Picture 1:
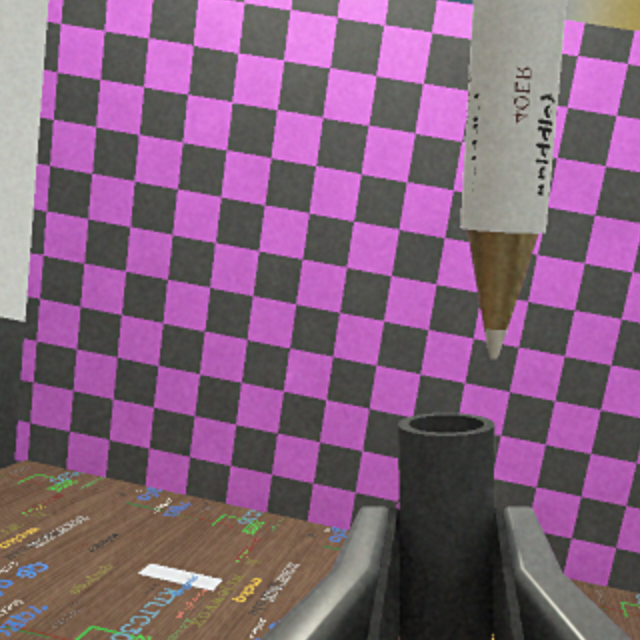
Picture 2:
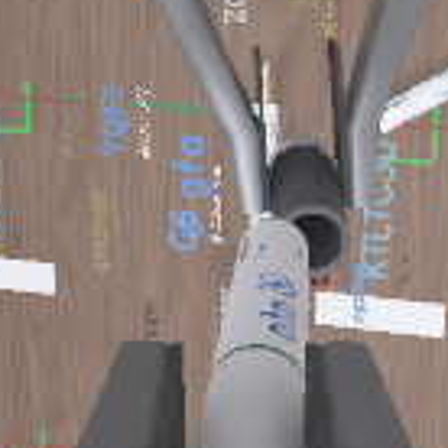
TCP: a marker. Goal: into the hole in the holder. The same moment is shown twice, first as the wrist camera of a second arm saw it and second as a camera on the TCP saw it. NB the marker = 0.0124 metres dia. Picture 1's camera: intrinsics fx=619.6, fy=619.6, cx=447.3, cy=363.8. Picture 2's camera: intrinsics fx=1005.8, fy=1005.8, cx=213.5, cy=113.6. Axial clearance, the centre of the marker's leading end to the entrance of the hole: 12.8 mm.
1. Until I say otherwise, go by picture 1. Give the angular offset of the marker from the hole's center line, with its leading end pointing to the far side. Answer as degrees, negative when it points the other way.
7
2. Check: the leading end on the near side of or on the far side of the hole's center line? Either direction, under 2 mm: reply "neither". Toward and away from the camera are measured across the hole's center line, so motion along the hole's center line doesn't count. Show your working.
Picture 1: leading end at (493, 358), hole at (446, 423)
Picture 2: leading end at (277, 222), hole at (312, 241)
Let g be the gap along the axis, d the offset away from picture 1's camera, and s the offset to the right in picture 1
s ≈ 7.6 mm
In picture 1 it looks 10.0 mm out along the axis: 0.97 g + 0.23 d - 0.01 s = 10.0
In picture 2 it looks -4.8 mm out along the axis: 0.41 g + 0.91 d - 0.11 s = -4.8
Solving: g = 12.8 mm, d = -10.1 mm
Answer: near side
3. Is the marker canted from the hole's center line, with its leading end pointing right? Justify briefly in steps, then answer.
Leading end at (493, 358)
30 mm back along its center line: (508, 153)
If it were straight, that would be at (495, 156)
The difference has a component of 11.7 px right
At about 6.94 px/mm, that's 11.7 / 6.94 = 1.7 mm
Its rear end leans asin(1.7 / 30) = 3° that way, so its leading end points left
Answer: no
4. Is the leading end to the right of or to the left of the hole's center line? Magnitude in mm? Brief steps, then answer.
Leading end at (493, 358), hole at (446, 423)
Gap along the axis ≈ 12.8 mm
Pushed straight in, it lands at (492, 439)
Its miss has a component of 46.2 px right
Scale that way ≈ 6.05 px/mm
Offset = 46.2 / 6.05 = 7.6 mm
Answer: right, 7.6 mm
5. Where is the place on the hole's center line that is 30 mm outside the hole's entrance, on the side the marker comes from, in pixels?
(446, 247)
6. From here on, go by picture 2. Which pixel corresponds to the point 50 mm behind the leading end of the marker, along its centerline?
(266, 312)
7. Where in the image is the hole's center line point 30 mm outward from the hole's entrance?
(322, 306)
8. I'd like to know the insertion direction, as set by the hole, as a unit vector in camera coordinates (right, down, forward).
[0.03, -0.28, 0.96]
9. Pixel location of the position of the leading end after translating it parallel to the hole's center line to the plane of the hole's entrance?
(275, 199)
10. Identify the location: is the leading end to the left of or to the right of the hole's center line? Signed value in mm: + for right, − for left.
-6.8
